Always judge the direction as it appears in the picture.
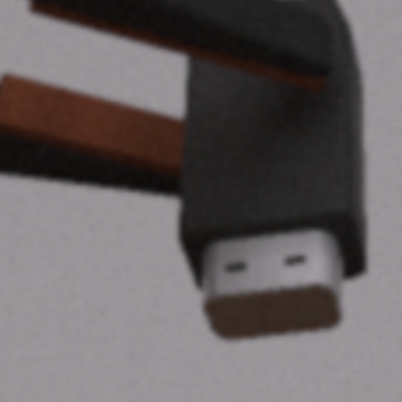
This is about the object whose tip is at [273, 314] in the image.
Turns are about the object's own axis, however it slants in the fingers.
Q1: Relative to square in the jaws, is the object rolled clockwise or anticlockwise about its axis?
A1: Anticlockwise
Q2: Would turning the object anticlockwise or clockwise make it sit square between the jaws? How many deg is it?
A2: 31 degrees clockwise
